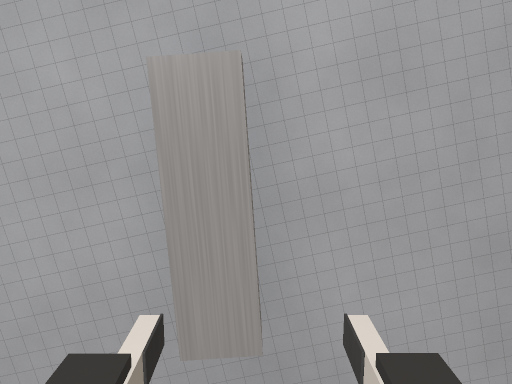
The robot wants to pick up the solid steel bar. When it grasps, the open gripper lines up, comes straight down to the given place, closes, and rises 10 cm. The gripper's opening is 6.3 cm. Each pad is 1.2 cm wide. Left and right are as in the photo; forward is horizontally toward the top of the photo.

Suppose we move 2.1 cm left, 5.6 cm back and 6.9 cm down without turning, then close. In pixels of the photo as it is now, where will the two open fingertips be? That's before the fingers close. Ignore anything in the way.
(155, 361) and (272, 361)

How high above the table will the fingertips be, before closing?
1.5 cm

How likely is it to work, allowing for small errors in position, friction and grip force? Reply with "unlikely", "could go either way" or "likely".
unlikely

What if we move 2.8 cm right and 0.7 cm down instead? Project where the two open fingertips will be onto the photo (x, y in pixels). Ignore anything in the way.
(243, 319) and (414, 319)
